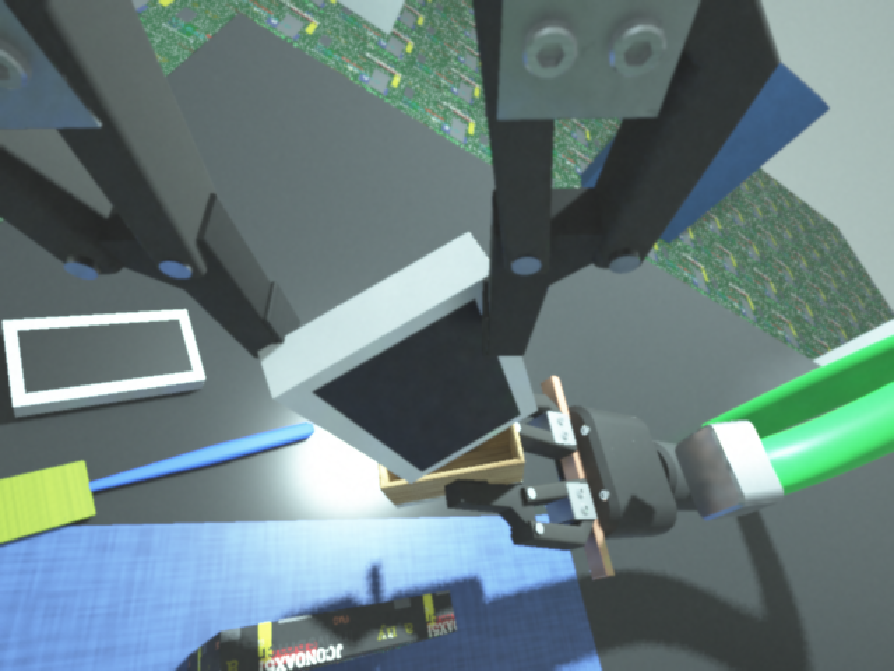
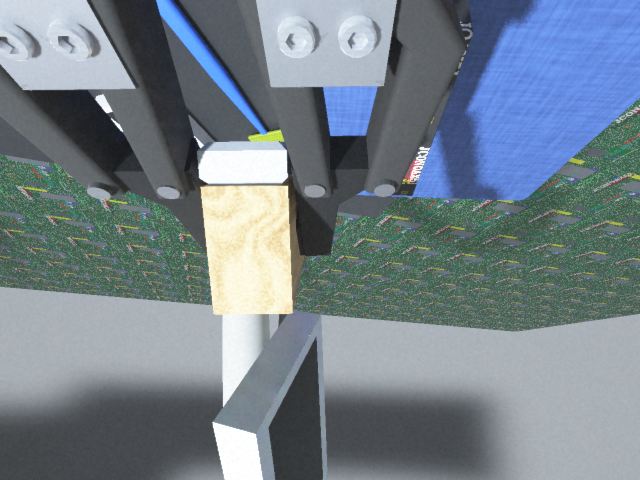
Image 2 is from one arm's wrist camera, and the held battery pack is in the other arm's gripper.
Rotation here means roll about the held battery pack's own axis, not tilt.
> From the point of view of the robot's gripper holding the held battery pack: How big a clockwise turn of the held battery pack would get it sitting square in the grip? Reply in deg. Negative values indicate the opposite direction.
27
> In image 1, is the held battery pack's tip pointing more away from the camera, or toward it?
away
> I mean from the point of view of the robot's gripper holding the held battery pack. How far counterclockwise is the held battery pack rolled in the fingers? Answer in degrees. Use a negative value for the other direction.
27
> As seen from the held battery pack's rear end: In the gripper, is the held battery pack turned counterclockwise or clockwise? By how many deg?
27 deg counterclockwise
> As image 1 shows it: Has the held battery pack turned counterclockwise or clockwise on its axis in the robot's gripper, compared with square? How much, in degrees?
27 deg counterclockwise
